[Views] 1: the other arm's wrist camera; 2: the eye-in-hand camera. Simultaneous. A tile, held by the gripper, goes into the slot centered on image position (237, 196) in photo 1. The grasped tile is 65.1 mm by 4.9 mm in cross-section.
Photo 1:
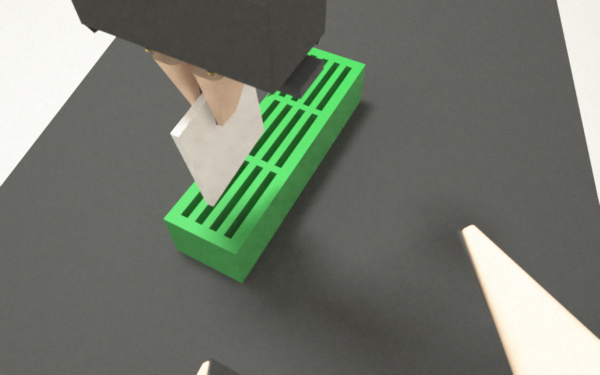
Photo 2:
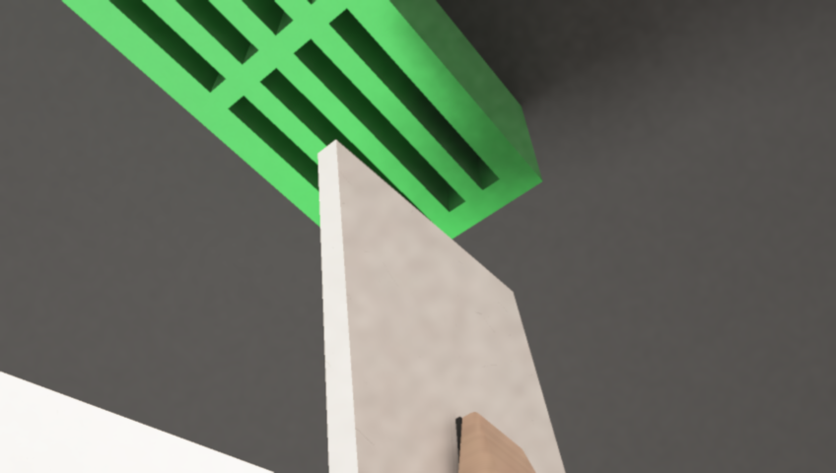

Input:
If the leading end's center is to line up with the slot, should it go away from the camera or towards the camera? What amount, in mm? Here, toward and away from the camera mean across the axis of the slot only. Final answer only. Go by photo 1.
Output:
away, 9 mm
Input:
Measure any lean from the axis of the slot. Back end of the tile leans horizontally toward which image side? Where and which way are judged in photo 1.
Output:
Left
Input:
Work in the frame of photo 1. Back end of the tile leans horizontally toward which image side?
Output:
Left
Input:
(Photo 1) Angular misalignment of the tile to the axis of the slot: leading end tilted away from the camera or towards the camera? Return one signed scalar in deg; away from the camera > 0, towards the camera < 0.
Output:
7
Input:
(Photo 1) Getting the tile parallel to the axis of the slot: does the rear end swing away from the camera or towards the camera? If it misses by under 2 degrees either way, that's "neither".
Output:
away
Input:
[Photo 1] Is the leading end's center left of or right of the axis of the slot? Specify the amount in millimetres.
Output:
right, 4 mm
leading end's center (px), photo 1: (236, 165)
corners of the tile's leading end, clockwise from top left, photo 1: (258, 128), (264, 130), (213, 206), (206, 203)
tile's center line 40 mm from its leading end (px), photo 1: (224, 129)
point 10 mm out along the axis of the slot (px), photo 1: (236, 188)
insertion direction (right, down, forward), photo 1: [0.00, 0.60, 0.80]
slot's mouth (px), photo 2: (385, 133)
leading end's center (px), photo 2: (426, 229)
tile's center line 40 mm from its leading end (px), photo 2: (453, 375)
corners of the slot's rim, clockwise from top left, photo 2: (293, 53), (310, 38), (465, 201), (449, 212)
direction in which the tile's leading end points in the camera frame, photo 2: [-0.12, -0.69, 0.71]
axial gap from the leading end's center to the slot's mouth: 47 mm
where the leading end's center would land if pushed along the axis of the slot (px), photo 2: (421, 126)
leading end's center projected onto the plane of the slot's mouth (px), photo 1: (244, 205)
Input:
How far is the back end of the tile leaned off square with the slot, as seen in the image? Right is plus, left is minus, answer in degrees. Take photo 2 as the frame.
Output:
6°
